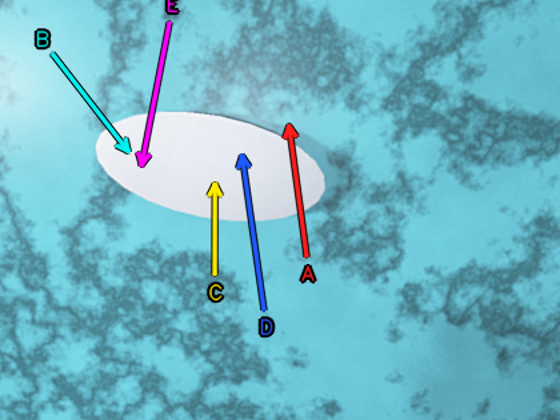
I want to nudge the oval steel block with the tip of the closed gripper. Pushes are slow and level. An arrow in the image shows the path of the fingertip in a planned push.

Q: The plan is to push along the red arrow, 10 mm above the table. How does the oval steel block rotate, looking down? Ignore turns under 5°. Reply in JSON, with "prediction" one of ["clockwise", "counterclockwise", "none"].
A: {"prediction": "counterclockwise"}
